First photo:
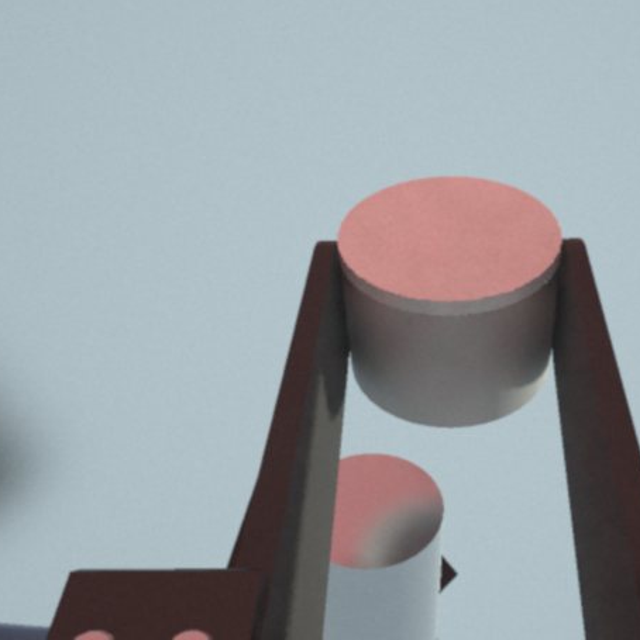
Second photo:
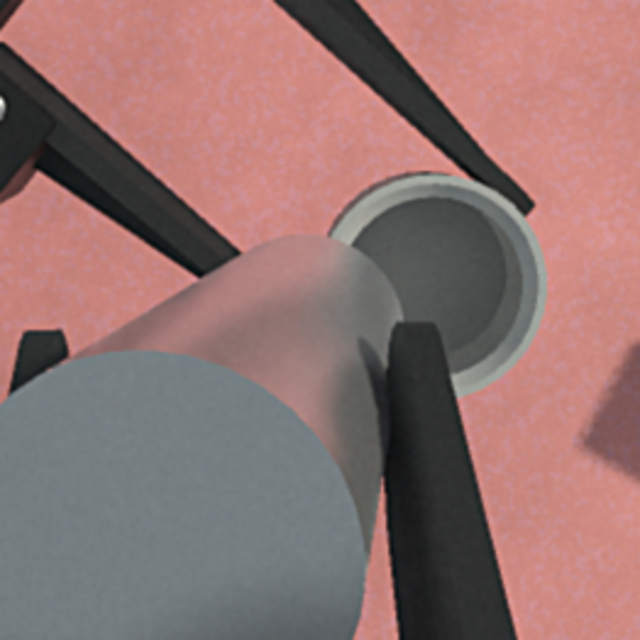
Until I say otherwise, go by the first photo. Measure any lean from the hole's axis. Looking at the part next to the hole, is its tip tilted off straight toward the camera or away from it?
Its tip is tilted off away from the camera.
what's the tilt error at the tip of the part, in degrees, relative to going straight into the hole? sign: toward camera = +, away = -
-3°
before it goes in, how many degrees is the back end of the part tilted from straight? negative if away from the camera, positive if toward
+3°
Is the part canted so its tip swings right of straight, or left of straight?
Right
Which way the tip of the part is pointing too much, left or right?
It points too much to the right.
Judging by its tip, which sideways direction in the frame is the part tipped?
Right
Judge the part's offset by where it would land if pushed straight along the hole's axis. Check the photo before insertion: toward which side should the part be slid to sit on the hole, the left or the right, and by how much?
The right, 15.1 mm
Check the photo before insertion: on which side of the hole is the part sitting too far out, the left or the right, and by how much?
The left, 15.1 mm
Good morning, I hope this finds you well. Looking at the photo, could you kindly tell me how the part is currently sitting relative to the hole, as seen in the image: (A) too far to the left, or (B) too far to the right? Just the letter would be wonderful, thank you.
A
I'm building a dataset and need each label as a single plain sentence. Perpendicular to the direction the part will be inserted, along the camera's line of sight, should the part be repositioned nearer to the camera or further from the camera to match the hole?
It should be repositioned further from the camera.
